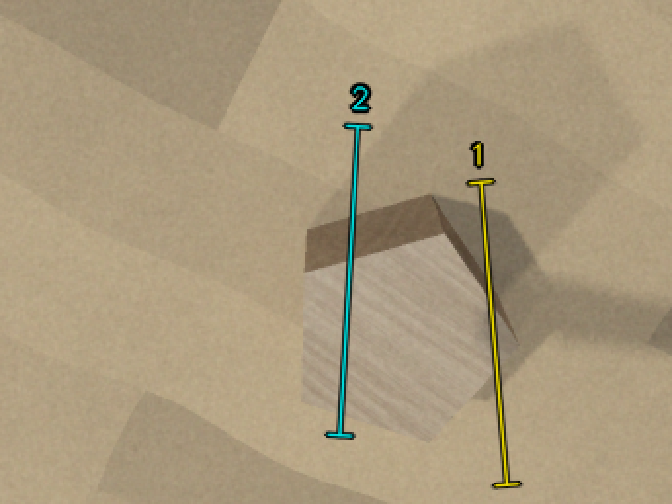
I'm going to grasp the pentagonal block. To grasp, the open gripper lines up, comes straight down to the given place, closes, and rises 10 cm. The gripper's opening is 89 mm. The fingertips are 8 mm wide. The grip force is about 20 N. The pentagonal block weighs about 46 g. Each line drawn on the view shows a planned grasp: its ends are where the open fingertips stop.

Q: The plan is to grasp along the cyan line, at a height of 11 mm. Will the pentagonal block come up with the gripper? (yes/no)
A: yes
